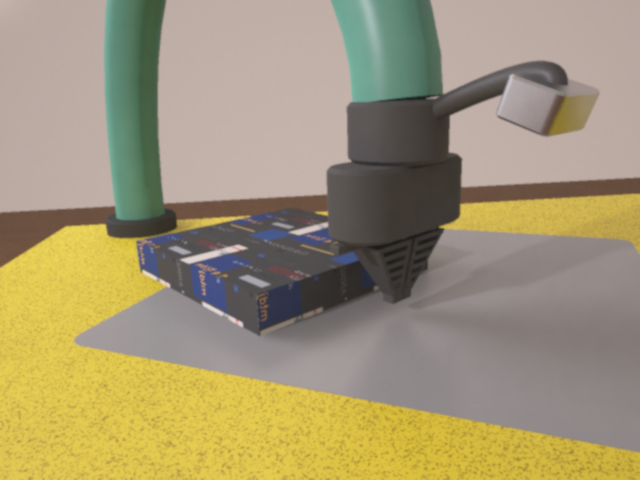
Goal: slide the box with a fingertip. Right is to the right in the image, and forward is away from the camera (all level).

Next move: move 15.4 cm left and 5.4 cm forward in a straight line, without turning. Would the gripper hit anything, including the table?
Yes
